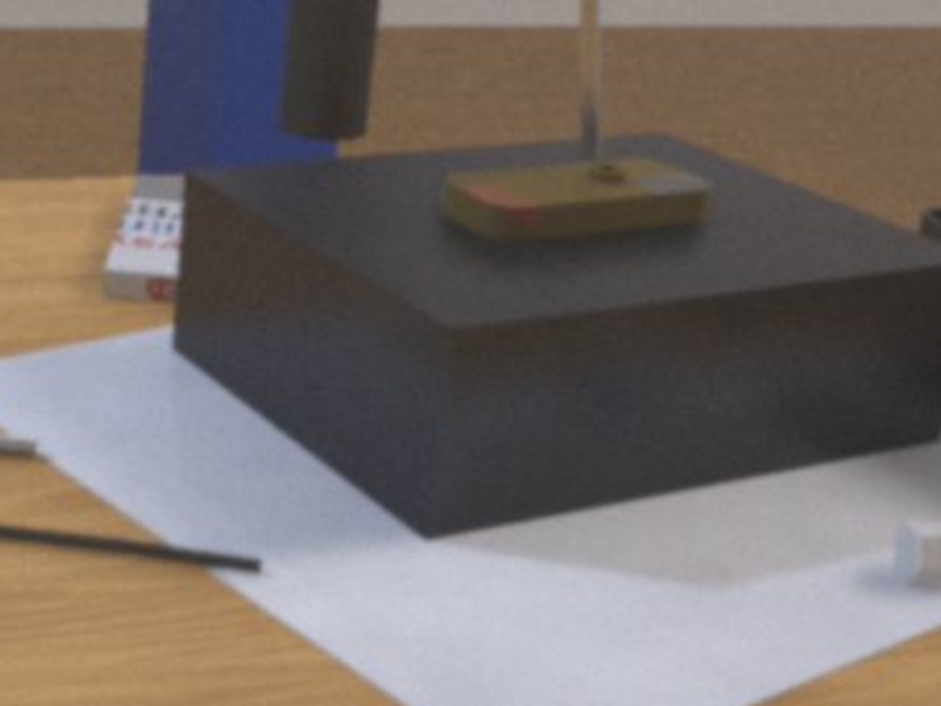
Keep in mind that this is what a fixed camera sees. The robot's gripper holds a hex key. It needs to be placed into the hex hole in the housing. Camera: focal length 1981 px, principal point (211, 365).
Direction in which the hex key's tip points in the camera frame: [0.09, 0.90, 0.44]
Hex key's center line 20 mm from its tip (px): (590, 95)
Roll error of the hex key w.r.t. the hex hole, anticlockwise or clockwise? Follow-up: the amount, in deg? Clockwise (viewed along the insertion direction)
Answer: Hard to tell from this view: somewhere between 53° clockwise and 10° anticlockwise. A closer look or another angle would help.
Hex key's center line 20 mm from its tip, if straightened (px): (600, 93)
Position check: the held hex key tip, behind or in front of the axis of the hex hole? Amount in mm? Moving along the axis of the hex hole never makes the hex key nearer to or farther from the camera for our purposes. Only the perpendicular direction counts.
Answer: Can't tell exactly from this view: probably between 5 mm in front and 9 mm behind. I'd look again from closer, or from another side.
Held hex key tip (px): (590, 157)
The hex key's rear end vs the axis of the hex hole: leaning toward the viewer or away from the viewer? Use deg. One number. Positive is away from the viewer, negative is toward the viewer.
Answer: -6
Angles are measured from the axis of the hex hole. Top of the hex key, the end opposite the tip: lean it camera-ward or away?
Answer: Away
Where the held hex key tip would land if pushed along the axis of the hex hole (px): (590, 163)
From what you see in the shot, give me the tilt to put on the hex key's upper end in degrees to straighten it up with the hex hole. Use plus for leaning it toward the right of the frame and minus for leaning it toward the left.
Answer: 8°
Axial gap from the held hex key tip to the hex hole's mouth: 2 mm
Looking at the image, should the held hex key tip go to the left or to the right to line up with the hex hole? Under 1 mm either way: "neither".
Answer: Right
